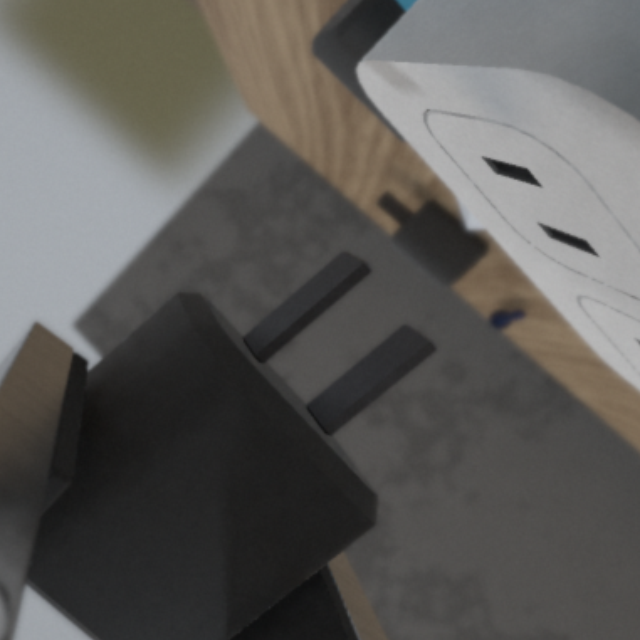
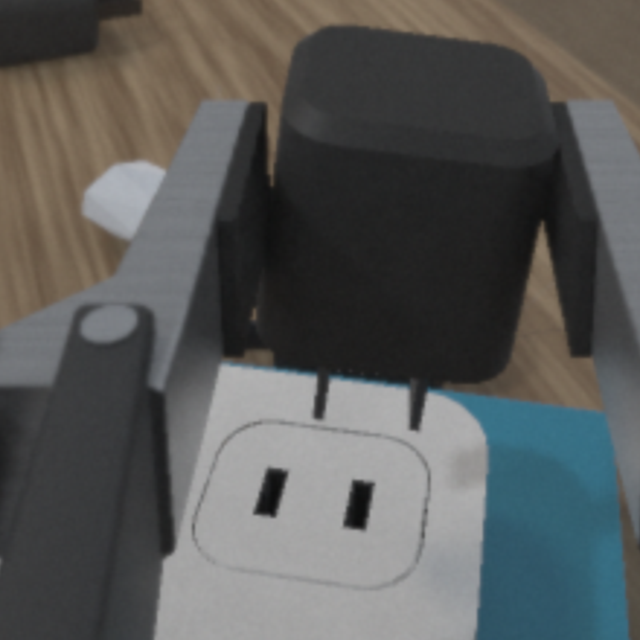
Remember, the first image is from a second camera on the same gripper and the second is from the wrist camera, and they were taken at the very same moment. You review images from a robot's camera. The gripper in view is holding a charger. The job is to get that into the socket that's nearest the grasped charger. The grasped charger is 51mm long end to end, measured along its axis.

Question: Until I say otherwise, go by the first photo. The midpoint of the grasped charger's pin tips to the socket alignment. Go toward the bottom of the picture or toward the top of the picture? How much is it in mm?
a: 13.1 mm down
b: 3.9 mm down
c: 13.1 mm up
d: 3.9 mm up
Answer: b
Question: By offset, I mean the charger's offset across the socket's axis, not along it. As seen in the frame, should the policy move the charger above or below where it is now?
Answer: Below
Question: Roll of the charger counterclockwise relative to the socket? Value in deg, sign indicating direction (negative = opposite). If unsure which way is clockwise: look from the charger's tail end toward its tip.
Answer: 7
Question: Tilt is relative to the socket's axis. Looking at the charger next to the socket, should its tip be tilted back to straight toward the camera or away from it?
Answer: Its tip should be tilted back toward the camera.
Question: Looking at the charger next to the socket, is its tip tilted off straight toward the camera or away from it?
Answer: Its tip is tilted off away from the camera.
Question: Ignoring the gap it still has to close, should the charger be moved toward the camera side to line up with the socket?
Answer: No
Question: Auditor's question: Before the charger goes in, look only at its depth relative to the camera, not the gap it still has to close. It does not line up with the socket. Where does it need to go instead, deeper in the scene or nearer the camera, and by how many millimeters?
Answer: Deeper in the scene, 6.7 mm
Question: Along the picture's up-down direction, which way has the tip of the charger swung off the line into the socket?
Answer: Downward
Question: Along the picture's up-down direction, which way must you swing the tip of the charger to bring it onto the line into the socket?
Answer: Upward
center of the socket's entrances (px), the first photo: (539, 205)
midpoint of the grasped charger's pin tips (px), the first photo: (391, 297)
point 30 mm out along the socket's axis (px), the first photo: (353, 379)
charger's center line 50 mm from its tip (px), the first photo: (83, 555)
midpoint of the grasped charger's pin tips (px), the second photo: (366, 408)
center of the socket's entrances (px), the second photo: (315, 498)
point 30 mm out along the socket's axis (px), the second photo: (320, 321)
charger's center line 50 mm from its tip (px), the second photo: (421, 85)
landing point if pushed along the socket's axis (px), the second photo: (361, 523)
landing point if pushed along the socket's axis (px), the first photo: (524, 171)
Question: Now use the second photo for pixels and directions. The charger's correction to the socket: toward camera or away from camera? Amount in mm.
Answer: Away from camera, 4.0 mm.
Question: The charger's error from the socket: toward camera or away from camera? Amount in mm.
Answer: Toward camera, 4.0 mm.
